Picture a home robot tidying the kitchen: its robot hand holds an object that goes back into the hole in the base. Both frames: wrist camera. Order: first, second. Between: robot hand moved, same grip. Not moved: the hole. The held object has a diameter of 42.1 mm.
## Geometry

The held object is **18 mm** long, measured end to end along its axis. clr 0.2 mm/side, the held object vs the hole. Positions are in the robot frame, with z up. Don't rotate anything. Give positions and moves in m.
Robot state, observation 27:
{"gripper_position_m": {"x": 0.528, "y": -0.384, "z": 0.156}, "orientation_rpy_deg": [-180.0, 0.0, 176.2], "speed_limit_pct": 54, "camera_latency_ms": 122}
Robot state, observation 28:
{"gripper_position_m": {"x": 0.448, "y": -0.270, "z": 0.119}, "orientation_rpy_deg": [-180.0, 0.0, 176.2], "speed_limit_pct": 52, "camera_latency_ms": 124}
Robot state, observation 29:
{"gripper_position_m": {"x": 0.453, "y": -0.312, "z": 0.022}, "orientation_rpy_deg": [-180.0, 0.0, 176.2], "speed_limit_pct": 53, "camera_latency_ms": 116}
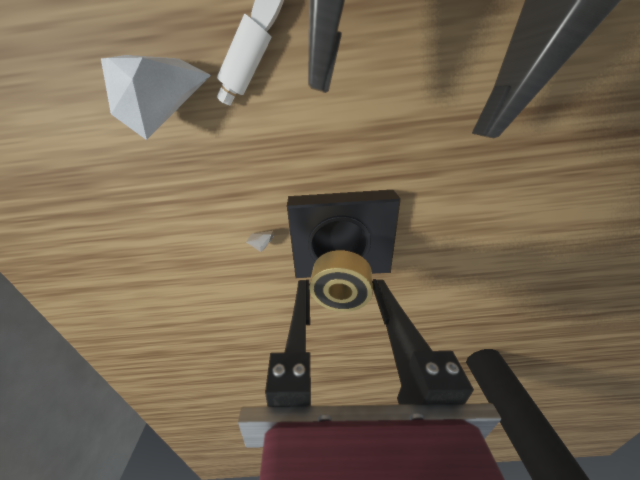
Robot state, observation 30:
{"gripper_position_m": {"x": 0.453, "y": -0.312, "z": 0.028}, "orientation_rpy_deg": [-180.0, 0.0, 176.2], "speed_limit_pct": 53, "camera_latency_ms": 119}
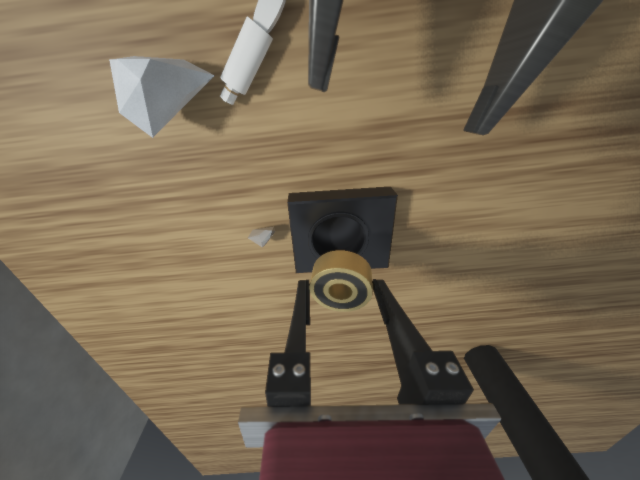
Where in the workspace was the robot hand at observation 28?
{"x": 0.448, "y": -0.270, "z": 0.119}
